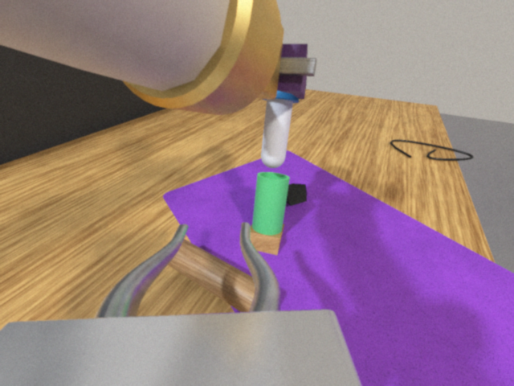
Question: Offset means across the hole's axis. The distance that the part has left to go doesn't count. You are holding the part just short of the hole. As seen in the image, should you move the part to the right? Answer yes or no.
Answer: Yes

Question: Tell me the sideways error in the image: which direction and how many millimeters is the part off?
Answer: Left, 3.1 mm

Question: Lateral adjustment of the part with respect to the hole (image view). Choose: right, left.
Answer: Right
